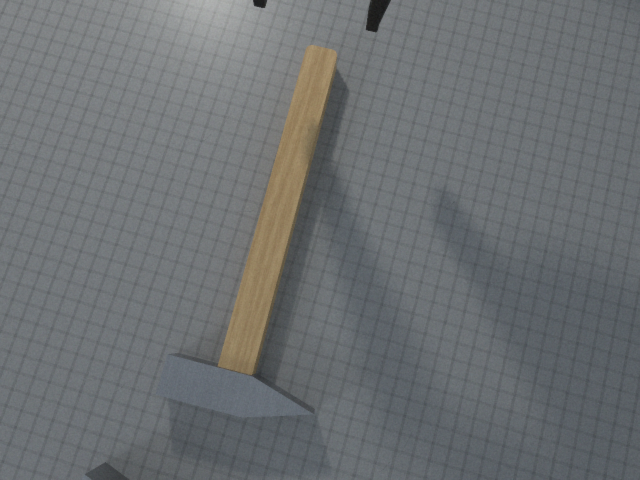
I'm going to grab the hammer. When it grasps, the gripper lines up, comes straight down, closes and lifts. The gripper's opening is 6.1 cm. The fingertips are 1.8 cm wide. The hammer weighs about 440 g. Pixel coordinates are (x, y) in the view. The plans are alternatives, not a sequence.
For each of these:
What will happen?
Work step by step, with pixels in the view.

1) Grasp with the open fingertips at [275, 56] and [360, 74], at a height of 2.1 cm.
Way in: clear.
Between the pads: nothing. They close 0.2 cm short of it.
Answer: The fingers miss it, and close on air.

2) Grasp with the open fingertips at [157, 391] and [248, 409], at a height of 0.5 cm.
Way in: a finger hits the hammer at [257, 400].
Answer: A finger hits the hammer on the way in.

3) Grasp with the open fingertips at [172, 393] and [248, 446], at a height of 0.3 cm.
Way in: a finger hits the hammer at [162, 378].
Answer: A finger hits the hammer on the way in.

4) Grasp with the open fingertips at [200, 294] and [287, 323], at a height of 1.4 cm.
Way in: clear.
The fingers overlap it by 0.5 cm from their tips.
Width at the pads: 2.4 cm
Once gripped, the pads press on it about 5° from head-on.
Weight: about 440 g
Center of mass: [233, 361], 3.4 cm horizontally from the middle of where it's gripped
The pads can hold that.
Answer: It's held firmly, and lifts cleanly.

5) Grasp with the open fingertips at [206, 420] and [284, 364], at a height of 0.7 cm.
Way in: clear.
The fingers overlap it by 1.8 cm from their tips.
Width at the pads: 4.2 cm
Once gripped, the pads press on it about 10° from head-on.
Weight: about 440 g
Center of mass: [233, 361], 2.0 cm horizontally from the middle of where it's gripped
The pads can hold that.
Answer: It's held firmly, and lifts cleanly.

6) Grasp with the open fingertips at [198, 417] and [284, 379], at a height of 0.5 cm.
Way in: clear.
The fingers overlap it by 2.0 cm from their tips.
Width at the pads: 5.3 cm
Once gripped, the pads press on it about 10° from head-on.
Weight: about 440 g
Center of mass: [233, 361], 2.4 cm horizontally from the middle of where it's gripped
The pads can hold that.
Answer: It's held firmly, and lifts cleanly.

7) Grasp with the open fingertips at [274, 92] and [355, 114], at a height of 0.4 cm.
Way in: clear.
The fingers overlap it by 1.5 cm from their tips.
Width at the pads: 2.2 cm
Once gripped, the pads press on it head-on.
Weight: about 440 g
Center of mass: [233, 361], 19.0 cm horizontally from the middle of where it's gripped
That's more twist than the pads can resist.
Answer: It swings in the fingers, since they grip too far from its center of mass.

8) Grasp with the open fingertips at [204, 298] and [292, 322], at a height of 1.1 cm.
Way in: clear.
The fingers overlap it by 0.8 cm from their tips.
Width at the pads: 2.3 cm
Once gripped, the pads press on it head-on.
Weight: about 440 g
Center of mass: [233, 361], 3.4 cm horizontally from the middle of where it's gripped
The pads can hold that.
Answer: It's held firmly, and lifts cleanly.
